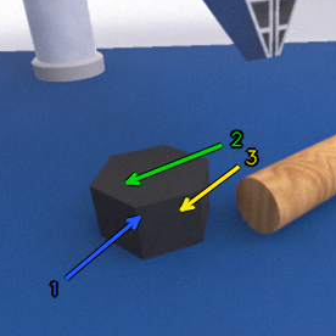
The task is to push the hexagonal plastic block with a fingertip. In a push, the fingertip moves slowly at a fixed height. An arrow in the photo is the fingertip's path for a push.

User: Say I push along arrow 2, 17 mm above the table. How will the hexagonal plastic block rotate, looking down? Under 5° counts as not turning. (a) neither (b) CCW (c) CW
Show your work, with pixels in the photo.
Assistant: The push goes from (220, 145) to (127, 182).
In the photo, it goes mostly left.
The center of mass is at (155, 197).
The push's line passes above the center of mass.
Pushing left, above the center of mass, turns it counterclockwise.
Answer: b
